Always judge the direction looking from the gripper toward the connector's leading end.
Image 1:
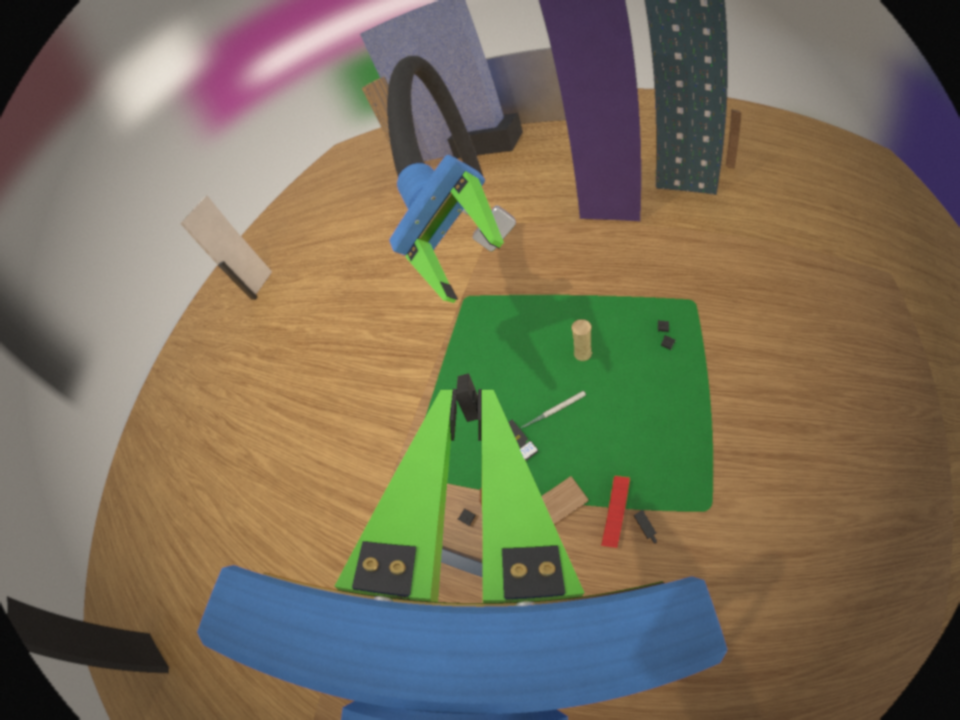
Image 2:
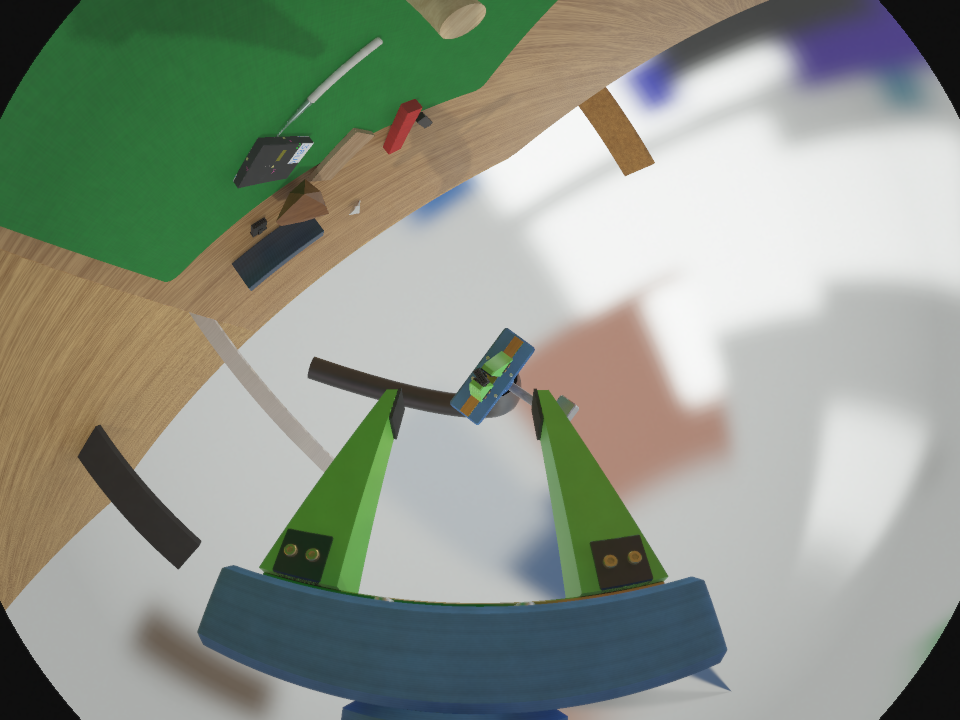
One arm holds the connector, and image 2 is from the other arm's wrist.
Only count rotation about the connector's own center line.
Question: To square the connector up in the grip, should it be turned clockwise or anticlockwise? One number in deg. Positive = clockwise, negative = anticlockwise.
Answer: 18
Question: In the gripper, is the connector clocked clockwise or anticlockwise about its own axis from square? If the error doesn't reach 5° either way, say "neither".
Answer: Anticlockwise
